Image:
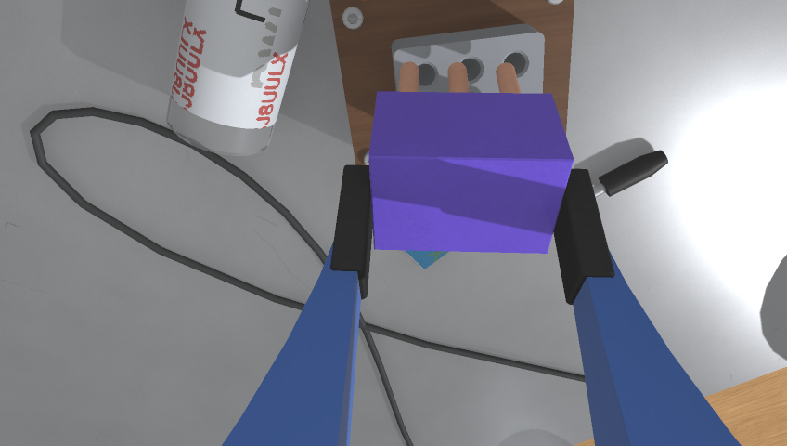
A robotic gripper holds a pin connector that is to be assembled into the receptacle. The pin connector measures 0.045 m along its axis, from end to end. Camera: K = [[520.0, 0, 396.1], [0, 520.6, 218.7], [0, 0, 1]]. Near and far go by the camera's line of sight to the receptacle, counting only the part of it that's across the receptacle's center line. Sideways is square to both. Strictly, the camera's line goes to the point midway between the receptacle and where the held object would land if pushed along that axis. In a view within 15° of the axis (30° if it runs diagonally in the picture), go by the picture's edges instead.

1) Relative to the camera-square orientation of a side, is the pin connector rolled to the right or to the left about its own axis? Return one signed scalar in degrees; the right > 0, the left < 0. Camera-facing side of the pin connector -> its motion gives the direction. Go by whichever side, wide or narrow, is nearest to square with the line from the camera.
8.1

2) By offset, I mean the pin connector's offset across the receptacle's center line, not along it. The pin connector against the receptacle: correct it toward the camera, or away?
away

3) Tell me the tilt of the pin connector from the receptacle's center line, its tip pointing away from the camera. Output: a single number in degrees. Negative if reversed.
-8.8

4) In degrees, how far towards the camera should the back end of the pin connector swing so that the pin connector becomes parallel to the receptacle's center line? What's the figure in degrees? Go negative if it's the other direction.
8.8

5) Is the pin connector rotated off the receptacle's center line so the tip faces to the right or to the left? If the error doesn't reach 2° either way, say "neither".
Right

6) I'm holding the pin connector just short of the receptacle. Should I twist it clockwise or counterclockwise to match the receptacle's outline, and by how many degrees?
Counterclockwise, 5.5 degrees.
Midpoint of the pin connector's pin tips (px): (455, 92)
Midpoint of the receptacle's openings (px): (470, 92)
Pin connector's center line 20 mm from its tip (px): (459, 136)
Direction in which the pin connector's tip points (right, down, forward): [0.04, -0.69, 0.72]
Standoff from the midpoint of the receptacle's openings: 4.7 mm
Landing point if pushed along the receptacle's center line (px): (452, 87)
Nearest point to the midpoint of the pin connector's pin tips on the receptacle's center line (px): (473, 97)
